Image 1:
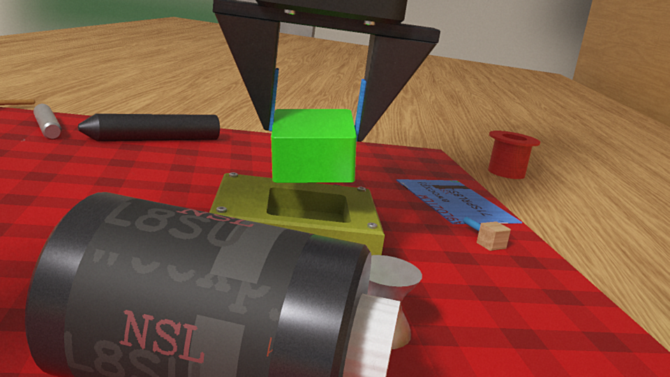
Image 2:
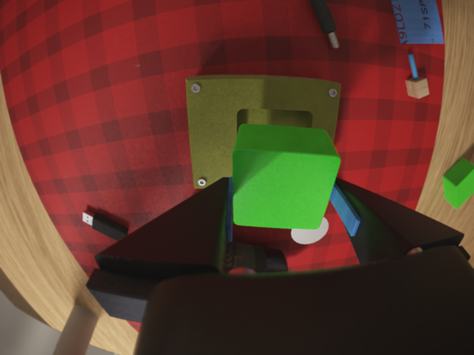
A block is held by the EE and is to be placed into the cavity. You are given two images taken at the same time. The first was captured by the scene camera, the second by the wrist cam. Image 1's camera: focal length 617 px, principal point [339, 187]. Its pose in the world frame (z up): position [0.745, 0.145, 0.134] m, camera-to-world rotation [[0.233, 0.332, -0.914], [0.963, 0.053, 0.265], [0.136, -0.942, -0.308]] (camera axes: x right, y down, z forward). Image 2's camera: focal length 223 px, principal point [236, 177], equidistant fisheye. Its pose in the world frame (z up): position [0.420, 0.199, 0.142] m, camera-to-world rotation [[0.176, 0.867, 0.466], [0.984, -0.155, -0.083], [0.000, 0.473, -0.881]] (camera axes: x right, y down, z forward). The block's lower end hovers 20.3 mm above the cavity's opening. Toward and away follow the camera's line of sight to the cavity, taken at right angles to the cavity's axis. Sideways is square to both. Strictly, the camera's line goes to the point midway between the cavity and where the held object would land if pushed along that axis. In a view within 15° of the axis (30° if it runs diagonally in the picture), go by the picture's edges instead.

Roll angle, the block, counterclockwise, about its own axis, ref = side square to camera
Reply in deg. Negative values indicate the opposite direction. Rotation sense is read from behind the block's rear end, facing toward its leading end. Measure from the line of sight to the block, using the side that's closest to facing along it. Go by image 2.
-9.2
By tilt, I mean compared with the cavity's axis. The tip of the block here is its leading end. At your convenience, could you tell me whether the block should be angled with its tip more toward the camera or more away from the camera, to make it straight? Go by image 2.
Away
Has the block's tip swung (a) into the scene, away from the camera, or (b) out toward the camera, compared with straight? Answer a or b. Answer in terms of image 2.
b
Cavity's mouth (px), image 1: [308, 204]
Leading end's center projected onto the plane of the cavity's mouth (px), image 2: [273, 148]
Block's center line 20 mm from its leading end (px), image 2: [282, 191]
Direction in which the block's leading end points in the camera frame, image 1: [-0.02, 0.89, 0.45]
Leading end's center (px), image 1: [313, 165]
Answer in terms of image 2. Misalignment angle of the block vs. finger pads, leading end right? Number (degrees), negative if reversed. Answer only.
7.0
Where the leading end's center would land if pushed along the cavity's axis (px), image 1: [308, 204]
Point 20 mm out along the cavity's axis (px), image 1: [313, 165]
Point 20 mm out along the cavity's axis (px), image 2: [280, 161]
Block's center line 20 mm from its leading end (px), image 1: [313, 127]
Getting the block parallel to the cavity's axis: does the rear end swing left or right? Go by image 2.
Right
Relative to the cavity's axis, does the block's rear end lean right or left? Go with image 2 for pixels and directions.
Left
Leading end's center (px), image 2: [280, 163]
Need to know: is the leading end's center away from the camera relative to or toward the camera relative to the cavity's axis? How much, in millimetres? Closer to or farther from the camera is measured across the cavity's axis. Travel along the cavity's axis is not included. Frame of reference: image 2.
Away, 1.0 mm
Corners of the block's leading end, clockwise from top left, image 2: [239, 123], [328, 129], [312, 197], [239, 192]
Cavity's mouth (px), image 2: [274, 146]
